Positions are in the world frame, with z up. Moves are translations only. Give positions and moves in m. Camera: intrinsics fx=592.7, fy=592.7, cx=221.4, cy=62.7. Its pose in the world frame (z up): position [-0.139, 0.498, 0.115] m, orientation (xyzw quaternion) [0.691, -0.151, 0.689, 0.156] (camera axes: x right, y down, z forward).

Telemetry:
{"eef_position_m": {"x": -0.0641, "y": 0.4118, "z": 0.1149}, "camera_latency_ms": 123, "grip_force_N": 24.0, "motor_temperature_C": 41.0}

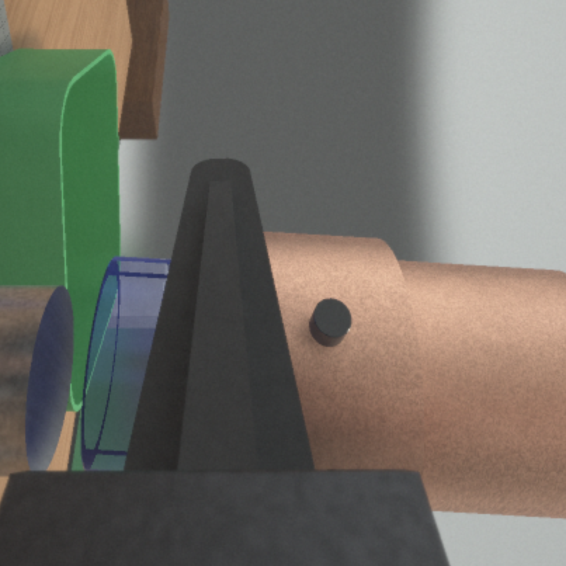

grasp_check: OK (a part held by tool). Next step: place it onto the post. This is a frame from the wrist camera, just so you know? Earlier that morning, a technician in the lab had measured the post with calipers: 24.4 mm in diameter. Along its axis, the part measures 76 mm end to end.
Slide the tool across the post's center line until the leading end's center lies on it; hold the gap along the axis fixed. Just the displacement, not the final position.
{"x": -0.0082, "y": 0.0065, "z": 0.0000}

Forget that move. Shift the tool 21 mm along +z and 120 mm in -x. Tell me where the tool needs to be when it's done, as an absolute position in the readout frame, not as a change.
{"x": -0.1841, "y": 0.4118, "z": 0.1359}
